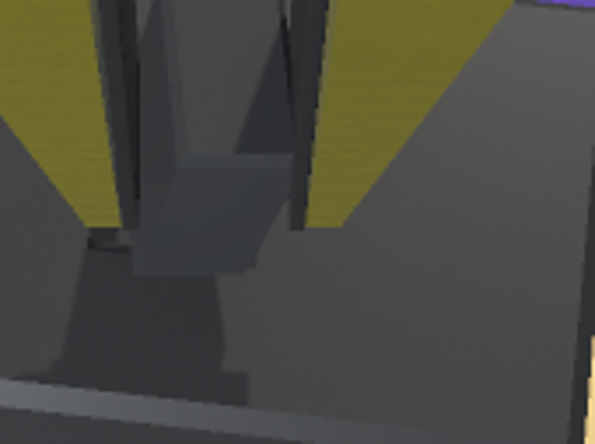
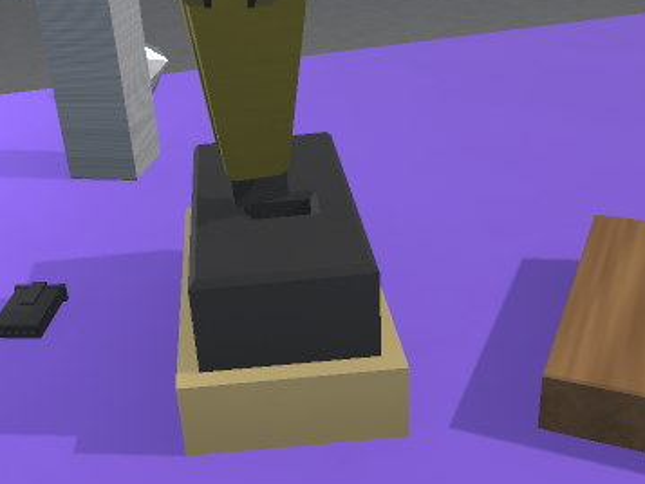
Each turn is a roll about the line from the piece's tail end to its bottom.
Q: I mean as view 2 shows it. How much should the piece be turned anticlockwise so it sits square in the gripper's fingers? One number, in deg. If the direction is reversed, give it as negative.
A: -5.9
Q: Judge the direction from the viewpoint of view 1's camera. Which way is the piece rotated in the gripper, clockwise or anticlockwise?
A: Anticlockwise
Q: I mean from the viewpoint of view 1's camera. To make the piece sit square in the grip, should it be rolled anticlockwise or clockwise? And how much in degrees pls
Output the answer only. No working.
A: 5.9° clockwise
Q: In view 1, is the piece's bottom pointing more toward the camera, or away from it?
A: Away
